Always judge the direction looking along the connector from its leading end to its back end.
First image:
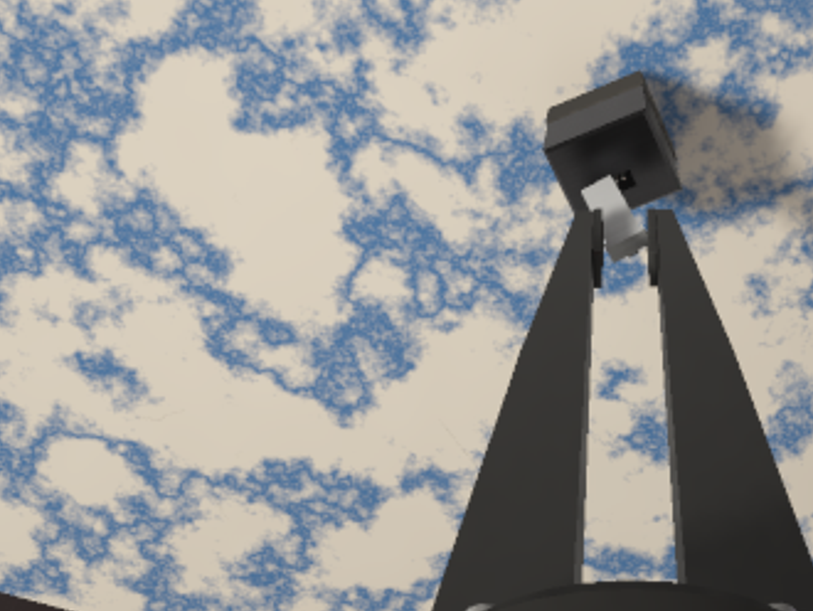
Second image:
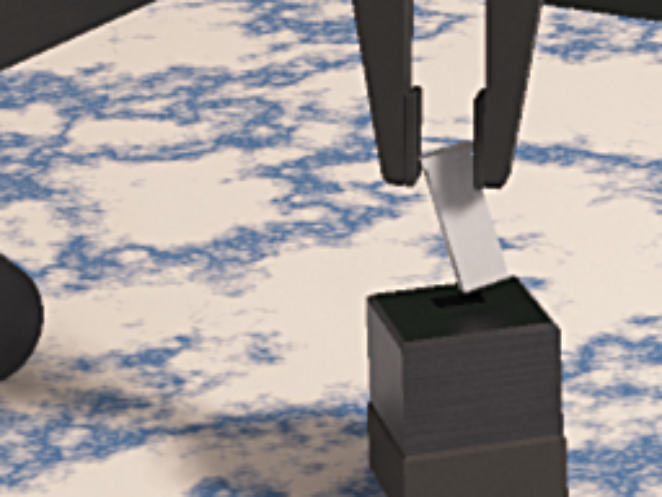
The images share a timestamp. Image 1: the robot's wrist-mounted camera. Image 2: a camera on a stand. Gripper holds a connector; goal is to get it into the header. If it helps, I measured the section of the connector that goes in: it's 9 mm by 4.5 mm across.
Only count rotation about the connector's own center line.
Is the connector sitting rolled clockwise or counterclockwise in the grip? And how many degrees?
21° clockwise
